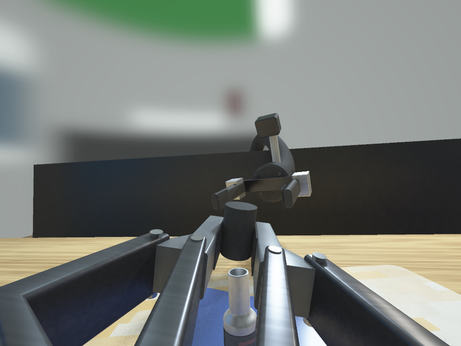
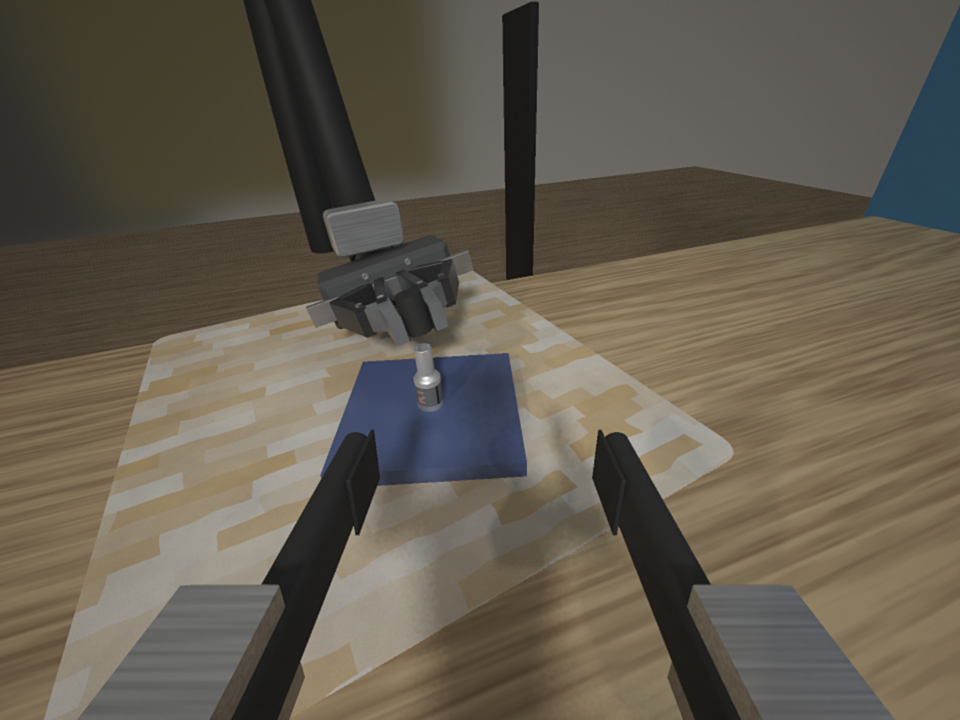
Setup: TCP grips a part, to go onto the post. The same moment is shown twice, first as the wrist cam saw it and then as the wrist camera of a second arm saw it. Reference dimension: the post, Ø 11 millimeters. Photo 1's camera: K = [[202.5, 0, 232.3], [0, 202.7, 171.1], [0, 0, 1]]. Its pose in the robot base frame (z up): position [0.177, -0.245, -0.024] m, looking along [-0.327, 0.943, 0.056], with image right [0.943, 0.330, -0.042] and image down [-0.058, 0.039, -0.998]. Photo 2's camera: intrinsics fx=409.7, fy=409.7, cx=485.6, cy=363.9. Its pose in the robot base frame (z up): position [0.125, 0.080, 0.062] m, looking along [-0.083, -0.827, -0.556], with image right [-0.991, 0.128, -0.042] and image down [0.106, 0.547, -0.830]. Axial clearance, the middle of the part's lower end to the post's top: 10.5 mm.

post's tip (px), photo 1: (238, 271)
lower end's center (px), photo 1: (235, 253)
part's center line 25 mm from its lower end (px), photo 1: (241, 205)
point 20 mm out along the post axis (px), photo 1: (236, 233)
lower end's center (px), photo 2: (420, 330)
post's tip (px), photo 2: (422, 347)
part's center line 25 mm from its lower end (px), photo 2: (407, 293)
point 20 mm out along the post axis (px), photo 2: (418, 318)
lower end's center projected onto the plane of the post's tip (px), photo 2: (422, 345)
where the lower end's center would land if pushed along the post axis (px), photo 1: (236, 273)
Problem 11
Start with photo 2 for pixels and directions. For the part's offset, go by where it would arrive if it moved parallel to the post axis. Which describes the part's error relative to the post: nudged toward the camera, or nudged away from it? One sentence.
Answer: It's nudged away from the camera.
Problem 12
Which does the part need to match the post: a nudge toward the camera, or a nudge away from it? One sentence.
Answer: It needs a nudge toward the camera.
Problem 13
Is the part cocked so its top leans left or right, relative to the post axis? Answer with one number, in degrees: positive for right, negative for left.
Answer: -11
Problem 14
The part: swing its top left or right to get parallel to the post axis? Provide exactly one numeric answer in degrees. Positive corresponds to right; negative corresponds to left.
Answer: 11
